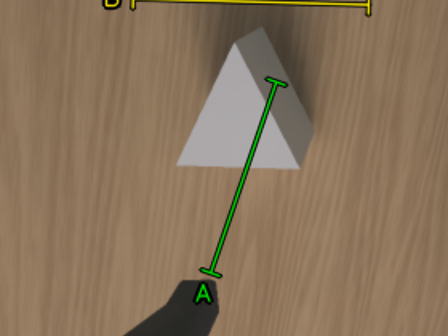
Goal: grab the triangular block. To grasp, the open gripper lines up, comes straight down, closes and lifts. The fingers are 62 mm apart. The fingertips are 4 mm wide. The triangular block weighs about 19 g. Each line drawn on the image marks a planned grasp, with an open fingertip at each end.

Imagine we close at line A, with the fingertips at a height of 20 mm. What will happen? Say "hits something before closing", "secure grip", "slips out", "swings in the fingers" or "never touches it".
hits something before closing
